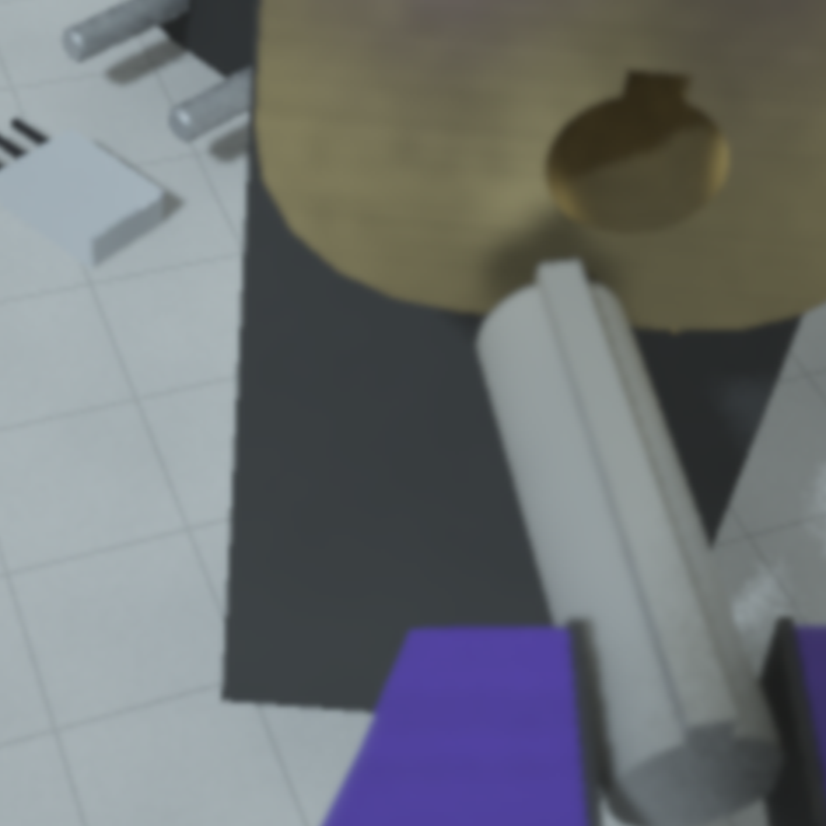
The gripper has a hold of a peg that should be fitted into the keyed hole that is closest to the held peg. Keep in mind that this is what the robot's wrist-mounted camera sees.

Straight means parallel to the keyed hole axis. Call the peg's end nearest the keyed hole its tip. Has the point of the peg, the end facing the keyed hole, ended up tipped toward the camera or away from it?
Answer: Toward the camera

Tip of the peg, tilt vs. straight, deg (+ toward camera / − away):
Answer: 3°

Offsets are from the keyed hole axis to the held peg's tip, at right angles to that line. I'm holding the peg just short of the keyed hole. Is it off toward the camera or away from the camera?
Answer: It's off away from the camera.

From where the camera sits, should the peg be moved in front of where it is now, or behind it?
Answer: in front

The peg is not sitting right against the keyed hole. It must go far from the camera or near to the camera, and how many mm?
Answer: Near to the camera, by 9.7 mm.

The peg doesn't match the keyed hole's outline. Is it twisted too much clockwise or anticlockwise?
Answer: anticlockwise

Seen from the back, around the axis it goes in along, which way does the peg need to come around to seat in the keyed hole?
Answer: Clockwise

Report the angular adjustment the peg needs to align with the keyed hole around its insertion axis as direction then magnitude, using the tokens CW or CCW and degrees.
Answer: CW 6

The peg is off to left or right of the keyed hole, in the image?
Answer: Left

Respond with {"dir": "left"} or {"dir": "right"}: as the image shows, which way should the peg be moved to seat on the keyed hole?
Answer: {"dir": "right"}

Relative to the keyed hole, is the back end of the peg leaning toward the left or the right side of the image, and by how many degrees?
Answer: Toward the right side, 11 degrees

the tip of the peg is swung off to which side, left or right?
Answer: left
